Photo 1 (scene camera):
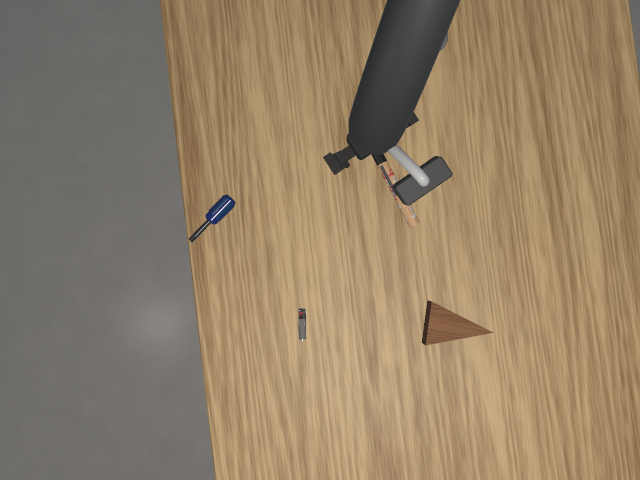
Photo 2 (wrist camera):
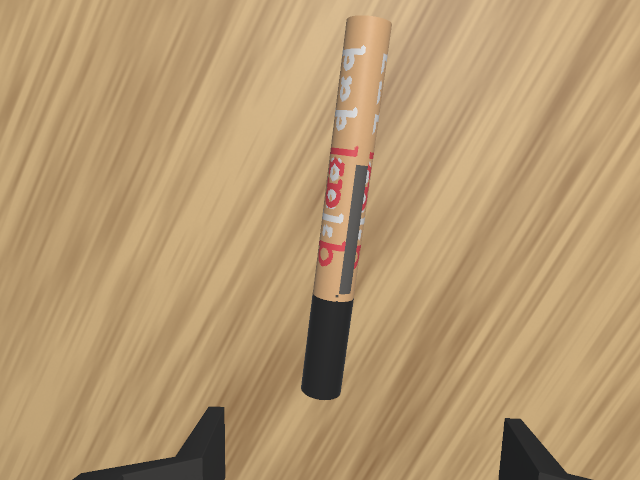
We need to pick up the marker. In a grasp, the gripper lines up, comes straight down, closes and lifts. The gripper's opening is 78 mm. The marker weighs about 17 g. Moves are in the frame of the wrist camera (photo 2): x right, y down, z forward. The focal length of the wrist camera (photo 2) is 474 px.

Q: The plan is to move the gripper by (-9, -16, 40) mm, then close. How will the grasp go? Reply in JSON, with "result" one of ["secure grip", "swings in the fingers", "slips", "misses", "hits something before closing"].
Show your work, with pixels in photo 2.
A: Open fingertips: (222, 352) and (434, 360)
Their height above the table: 21 mm
Way in: clear.
Between the pads: nothing. They close 5 mm short of it.
Answer: {"result": "misses"}

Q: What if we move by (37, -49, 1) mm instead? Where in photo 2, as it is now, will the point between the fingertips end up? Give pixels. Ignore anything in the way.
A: (489, 273)

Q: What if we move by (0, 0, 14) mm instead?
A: (359, 428)
